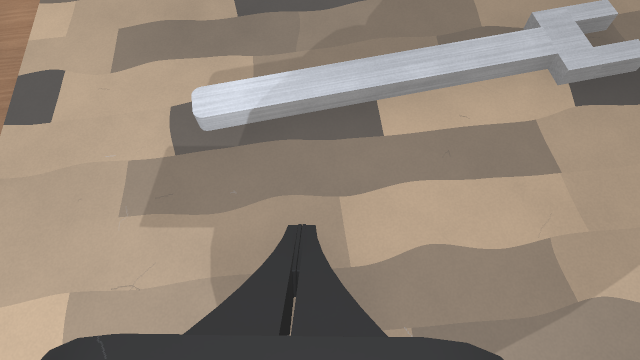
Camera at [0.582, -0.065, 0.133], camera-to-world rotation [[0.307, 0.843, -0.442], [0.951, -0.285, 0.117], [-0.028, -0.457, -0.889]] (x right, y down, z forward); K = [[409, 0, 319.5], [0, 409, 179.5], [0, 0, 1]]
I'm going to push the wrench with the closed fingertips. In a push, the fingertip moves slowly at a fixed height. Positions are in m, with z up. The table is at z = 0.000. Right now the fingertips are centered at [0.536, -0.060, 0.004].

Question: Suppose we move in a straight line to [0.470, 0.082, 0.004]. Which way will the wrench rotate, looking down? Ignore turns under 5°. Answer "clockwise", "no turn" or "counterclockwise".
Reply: counterclockwise

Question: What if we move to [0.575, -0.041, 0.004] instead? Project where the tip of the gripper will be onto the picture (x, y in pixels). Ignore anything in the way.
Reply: [403, 336]

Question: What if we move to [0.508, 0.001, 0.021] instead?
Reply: [447, 92]
